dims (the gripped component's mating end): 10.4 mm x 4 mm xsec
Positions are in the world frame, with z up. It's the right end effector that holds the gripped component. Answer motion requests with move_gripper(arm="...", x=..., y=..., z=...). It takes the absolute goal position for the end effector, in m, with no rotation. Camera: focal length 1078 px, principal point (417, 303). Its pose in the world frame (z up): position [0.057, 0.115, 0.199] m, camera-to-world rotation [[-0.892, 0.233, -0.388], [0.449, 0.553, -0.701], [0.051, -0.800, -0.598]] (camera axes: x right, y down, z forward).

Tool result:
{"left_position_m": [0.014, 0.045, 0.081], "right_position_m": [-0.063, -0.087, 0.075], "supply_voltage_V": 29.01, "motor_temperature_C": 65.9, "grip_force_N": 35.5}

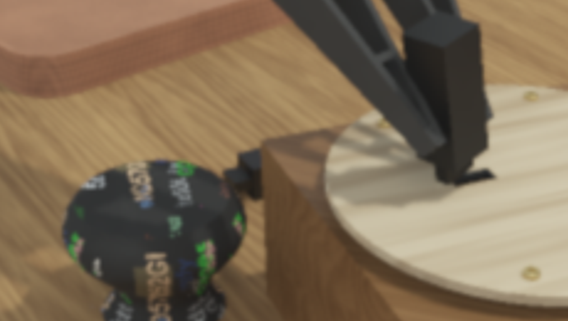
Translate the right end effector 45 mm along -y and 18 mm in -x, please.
move_gripper(arm="right", x=-0.081, y=-0.132, z=0.075)

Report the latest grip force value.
35.5 N
